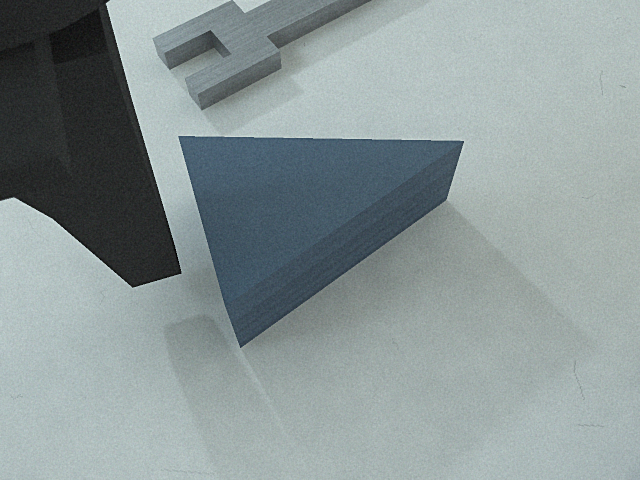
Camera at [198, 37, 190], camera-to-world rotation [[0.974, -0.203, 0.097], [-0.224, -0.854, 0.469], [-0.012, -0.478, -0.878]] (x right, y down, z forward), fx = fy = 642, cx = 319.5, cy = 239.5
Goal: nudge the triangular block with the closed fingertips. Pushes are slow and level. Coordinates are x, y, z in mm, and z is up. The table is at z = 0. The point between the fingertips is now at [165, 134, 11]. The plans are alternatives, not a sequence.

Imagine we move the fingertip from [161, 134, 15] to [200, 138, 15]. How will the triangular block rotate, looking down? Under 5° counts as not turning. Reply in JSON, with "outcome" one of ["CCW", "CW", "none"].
{"outcome": "none"}

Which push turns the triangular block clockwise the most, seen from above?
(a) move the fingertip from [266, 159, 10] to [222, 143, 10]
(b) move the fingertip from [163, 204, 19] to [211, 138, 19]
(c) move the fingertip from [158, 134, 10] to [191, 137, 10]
(a)

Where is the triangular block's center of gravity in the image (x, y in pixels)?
[294, 218]

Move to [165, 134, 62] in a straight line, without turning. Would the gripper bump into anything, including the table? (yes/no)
no

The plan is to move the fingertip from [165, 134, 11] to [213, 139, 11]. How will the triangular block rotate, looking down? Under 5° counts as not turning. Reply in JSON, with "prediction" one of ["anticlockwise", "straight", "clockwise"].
{"prediction": "straight"}

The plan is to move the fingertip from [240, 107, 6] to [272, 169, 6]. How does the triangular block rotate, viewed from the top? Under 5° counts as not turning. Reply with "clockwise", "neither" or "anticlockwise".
anticlockwise

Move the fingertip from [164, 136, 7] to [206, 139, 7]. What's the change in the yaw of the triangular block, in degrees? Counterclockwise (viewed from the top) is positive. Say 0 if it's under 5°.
0

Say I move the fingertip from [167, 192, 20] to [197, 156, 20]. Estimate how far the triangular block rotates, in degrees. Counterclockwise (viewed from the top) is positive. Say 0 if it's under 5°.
17

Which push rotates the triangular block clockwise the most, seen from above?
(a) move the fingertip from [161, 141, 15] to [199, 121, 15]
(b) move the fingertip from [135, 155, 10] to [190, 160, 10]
(b)

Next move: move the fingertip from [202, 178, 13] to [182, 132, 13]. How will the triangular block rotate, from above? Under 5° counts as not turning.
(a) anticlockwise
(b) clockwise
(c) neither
a

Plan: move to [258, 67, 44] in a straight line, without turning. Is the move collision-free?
No
